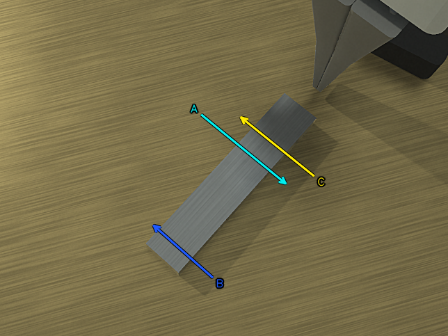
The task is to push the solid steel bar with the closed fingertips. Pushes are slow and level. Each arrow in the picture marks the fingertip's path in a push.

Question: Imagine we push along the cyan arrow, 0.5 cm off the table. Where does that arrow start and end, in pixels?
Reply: From (201, 115) to (285, 183)

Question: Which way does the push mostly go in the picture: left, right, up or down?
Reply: right

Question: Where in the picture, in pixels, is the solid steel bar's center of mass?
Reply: (232, 182)

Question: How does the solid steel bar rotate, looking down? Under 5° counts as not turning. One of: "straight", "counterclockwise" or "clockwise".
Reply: clockwise
